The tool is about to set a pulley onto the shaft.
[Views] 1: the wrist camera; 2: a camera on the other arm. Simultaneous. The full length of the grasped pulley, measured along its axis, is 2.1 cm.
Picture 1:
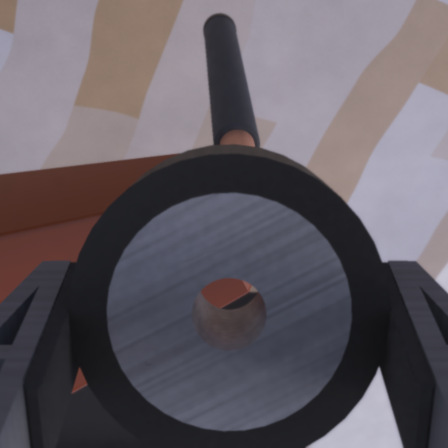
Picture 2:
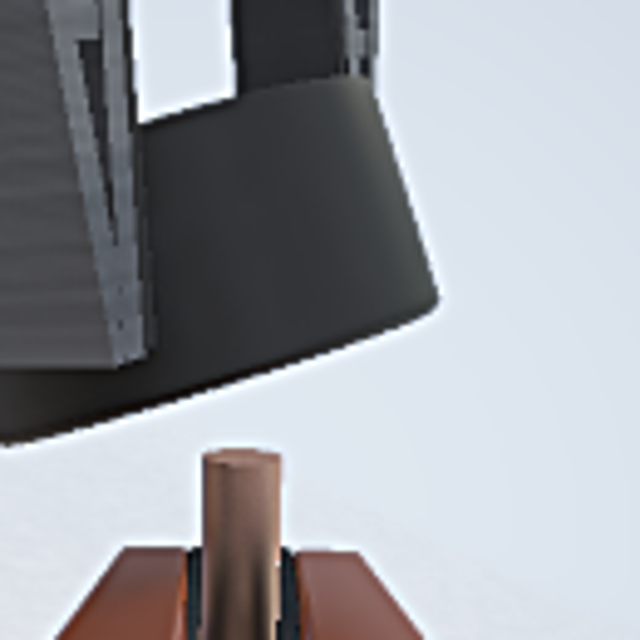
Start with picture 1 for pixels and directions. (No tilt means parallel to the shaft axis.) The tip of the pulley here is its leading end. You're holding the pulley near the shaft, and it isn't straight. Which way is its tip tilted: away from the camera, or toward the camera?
away
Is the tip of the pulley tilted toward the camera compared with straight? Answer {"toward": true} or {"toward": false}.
{"toward": false}
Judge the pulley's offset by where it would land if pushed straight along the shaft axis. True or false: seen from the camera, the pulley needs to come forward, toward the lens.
False
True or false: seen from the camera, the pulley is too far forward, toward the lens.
True
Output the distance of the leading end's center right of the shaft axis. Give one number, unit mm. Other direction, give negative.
-4
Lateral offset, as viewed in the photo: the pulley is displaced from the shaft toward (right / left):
Left
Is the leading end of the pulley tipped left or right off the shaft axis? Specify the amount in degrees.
right, 1°
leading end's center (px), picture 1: (229, 279)
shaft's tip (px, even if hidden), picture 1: (253, 255)
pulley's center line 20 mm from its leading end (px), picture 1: (229, 313)
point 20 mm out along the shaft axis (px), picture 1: (264, 327)
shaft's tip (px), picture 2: (242, 456)
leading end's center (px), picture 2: (217, 375)
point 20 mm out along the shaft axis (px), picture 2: (247, 238)
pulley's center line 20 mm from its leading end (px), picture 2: (149, 160)
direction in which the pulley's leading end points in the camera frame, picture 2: [0.30, 0.94, 0.16]
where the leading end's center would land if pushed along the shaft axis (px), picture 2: (216, 464)
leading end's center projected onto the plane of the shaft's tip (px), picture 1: (226, 252)
